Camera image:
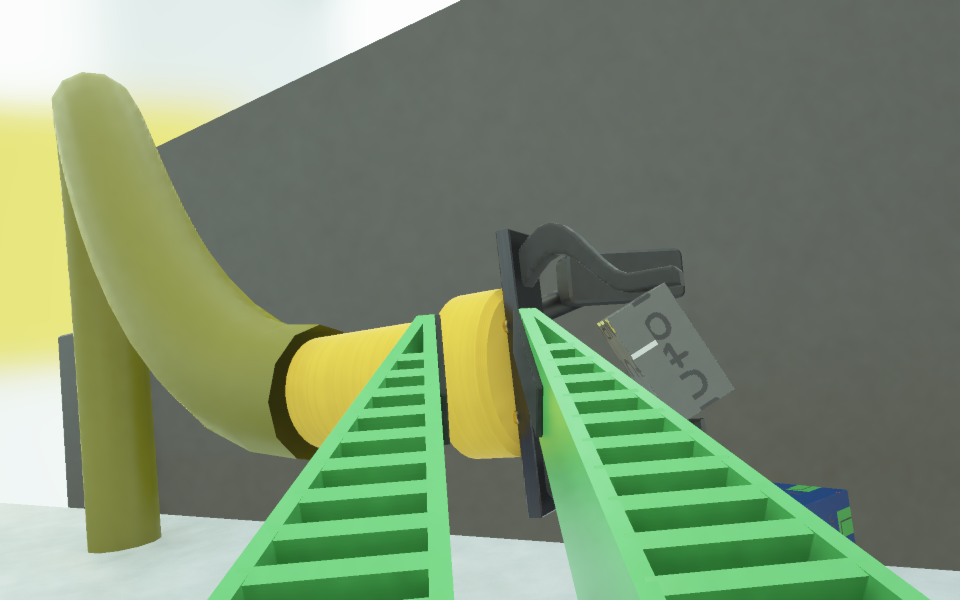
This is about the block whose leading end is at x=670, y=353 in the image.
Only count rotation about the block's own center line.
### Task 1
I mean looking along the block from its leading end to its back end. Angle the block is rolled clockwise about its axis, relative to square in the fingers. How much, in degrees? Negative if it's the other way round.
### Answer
-26

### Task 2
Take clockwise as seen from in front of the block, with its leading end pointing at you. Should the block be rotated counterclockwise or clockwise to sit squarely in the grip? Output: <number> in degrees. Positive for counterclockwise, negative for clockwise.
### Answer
-26
